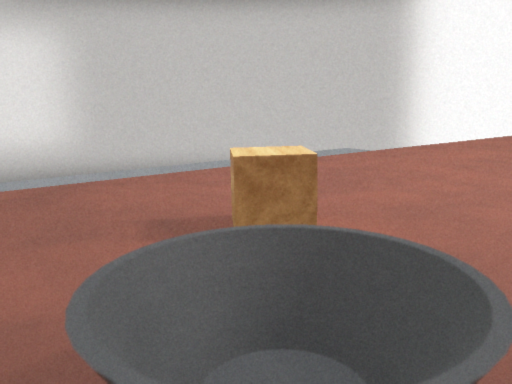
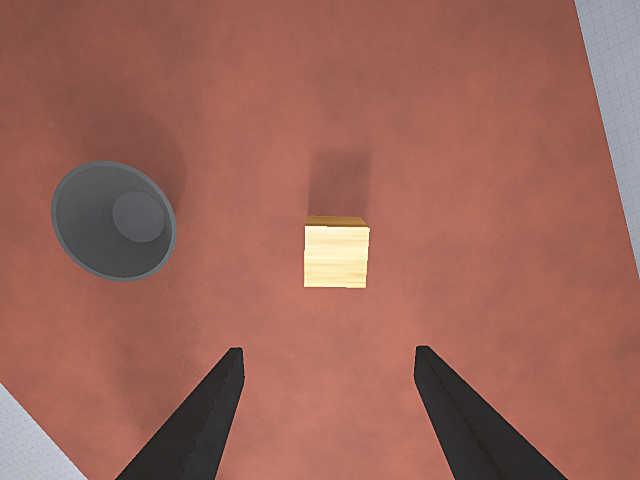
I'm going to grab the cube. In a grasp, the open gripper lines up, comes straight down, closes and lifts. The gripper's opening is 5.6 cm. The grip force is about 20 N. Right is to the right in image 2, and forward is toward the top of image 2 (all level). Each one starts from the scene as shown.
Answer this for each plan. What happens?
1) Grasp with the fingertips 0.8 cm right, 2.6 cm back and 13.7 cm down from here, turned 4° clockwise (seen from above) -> It's held firmly, and lifts cleanly.
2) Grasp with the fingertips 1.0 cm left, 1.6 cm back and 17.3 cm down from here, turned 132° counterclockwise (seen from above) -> A finger hits the table on the way in.
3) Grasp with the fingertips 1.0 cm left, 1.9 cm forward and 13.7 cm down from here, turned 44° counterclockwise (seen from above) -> It slips out as the fingers close.
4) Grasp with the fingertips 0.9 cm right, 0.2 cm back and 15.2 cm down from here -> It's held firmly, and lifts cleanly.
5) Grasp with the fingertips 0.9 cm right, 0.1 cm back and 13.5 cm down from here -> It's held firmly, and lifts cleanly.
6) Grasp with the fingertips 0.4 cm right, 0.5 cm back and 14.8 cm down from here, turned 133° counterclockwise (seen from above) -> A finger hits the cube on the way in.
